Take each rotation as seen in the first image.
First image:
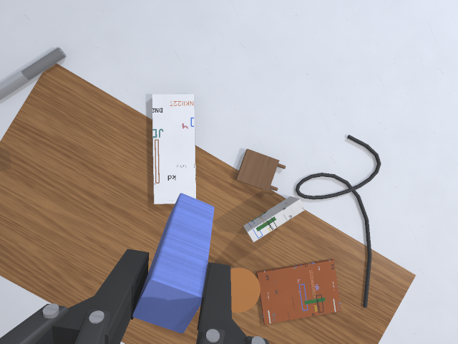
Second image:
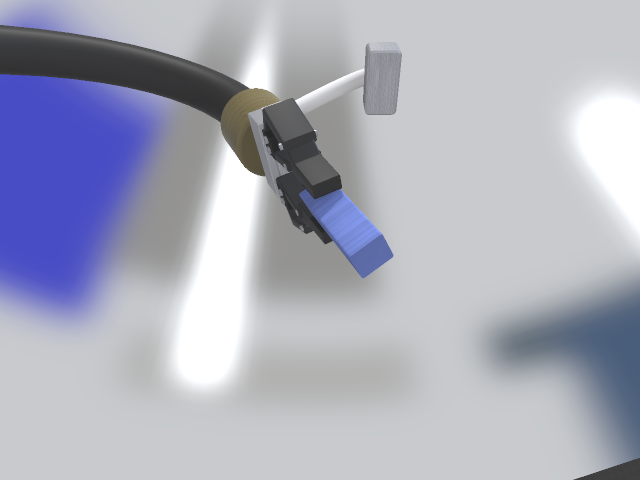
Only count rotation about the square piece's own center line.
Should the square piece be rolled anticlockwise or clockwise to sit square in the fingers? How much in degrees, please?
Anticlockwise, 17 degrees

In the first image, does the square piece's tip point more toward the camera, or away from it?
Away

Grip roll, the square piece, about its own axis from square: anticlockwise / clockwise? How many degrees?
Clockwise, 17 degrees
